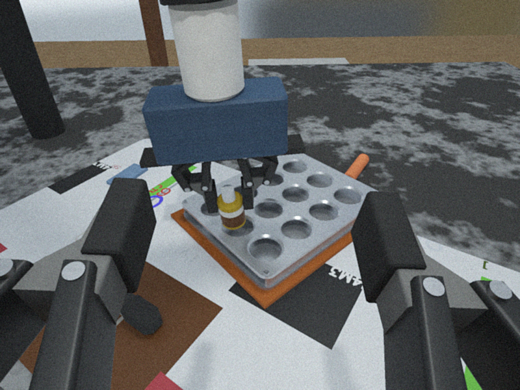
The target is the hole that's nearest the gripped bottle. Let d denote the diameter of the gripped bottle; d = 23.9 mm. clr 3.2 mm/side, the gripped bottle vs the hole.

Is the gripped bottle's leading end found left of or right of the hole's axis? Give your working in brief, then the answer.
Lower end at (234, 221), hole at (238, 225)
Gap along the axis ≈ 3.6 mm
Pushed straight in, it lands at (234, 223)
Its miss has a component of 3.8 px left
Scale that way ≈ 1.01 px/mm
Offset = 3.8 / 1.01 = 3.8 mm
Answer: left
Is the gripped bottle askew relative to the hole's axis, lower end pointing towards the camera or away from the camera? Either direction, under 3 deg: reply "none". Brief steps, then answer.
Lower end at (234, 221)
30 mm back along its center line: (229, 201)
If it were straight, that would be at (232, 197)
The difference has a component of 3.4 px towards the camera
At about 0.65 px/mm, that's 3.4 / 0.65 = 5.2 mm
Its rear end leans asin(5.2 / 30) = 10° that way, so its lower end points away from the camera
Answer: away
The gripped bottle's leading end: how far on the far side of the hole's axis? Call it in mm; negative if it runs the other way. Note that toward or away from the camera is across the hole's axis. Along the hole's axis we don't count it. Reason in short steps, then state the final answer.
Lower end at (234, 221), hole at (238, 225)
Gap along the axis ≈ 3.6 mm
Pushed straight in, it lands at (234, 223)
Its miss has a component of 1.4 px away from the camera
Scale that way ≈ 0.67 px/mm
Offset = 1.4 / 0.67 = 2.1 mm
Answer: 2.1
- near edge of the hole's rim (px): (238, 235)
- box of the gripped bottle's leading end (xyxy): [224, 213, 244, 229]
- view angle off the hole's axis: 48 deg
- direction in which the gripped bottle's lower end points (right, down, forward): [0.08, 0.67, 0.74]
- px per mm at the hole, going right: 1.0
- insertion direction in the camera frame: [0.01, 0.79, 0.61]
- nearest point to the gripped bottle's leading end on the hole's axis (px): (238, 222)
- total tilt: 11 deg
